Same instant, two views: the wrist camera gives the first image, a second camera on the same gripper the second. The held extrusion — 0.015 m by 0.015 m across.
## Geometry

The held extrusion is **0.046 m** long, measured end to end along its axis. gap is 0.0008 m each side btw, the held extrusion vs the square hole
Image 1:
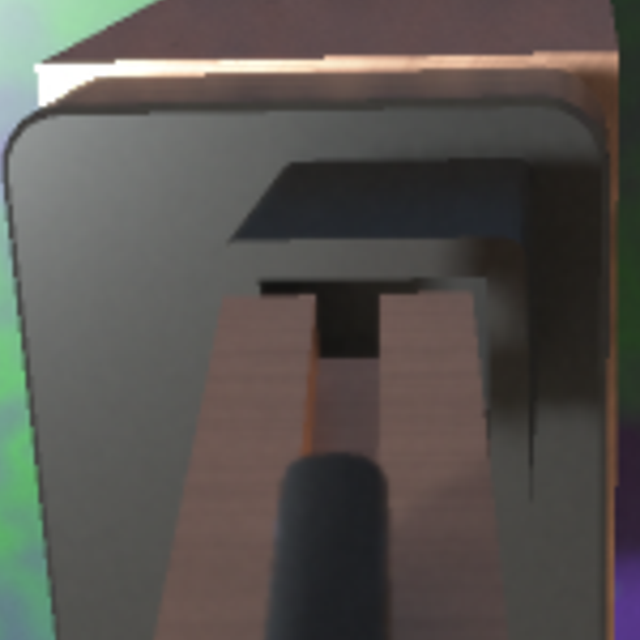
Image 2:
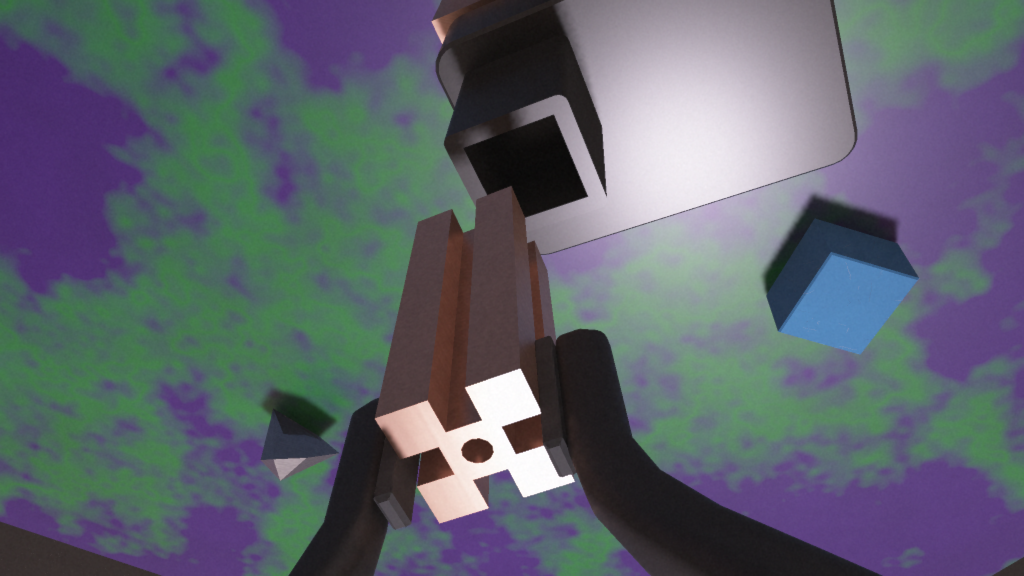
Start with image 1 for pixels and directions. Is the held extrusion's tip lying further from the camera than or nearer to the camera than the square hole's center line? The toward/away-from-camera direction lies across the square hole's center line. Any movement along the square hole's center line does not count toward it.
Nearer
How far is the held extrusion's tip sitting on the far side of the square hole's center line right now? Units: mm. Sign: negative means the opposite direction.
-5.5
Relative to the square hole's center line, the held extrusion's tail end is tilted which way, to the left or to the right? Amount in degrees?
Right, 7.3 degrees
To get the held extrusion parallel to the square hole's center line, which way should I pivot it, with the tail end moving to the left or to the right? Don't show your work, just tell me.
Left
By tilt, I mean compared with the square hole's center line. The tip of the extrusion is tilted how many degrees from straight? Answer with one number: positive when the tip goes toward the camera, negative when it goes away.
+5.3°
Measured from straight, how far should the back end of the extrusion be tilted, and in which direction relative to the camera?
5.3°, toward the camera
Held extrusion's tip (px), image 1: x=351, y=406
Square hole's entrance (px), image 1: x=376, y=388
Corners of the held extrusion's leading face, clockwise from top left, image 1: x=223, y=296, x=472, y=292, x=472, y=510, x=238, y=514
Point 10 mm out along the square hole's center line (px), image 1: x=362, y=432
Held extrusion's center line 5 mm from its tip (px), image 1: x=350, y=443
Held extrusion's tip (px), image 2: x=483, y=246
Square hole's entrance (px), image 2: x=526, y=172
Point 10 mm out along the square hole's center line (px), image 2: x=523, y=201
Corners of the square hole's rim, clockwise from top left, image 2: x=463, y=147, x=553, y=114, x=588, y=196, x=502, y=225
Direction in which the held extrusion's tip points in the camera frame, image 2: [-0.02, -0.48, 0.88]
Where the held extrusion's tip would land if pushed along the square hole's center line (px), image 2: x=495, y=179
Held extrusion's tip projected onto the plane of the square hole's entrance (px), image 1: x=384, y=315
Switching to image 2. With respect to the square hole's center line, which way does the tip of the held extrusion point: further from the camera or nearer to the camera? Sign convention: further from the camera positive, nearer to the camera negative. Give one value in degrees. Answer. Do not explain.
8.2
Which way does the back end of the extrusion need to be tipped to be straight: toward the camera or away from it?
The back end needs to be tipped away from the camera.
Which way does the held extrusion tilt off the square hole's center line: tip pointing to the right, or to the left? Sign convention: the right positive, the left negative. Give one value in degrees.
-3.8
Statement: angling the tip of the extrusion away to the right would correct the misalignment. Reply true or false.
true
